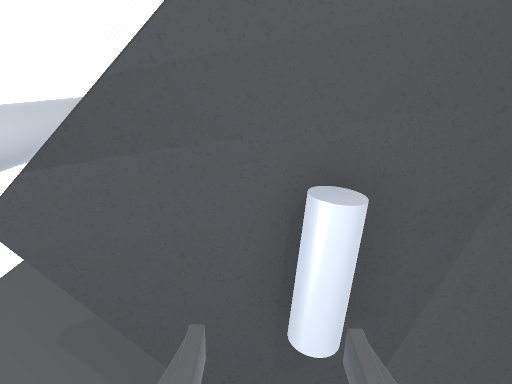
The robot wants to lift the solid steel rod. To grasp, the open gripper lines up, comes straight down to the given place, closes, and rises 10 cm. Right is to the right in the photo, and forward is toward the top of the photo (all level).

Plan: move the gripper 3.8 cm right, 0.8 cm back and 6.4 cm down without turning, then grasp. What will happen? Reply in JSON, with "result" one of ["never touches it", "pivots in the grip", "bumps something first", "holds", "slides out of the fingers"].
{"result": "slides out of the fingers"}
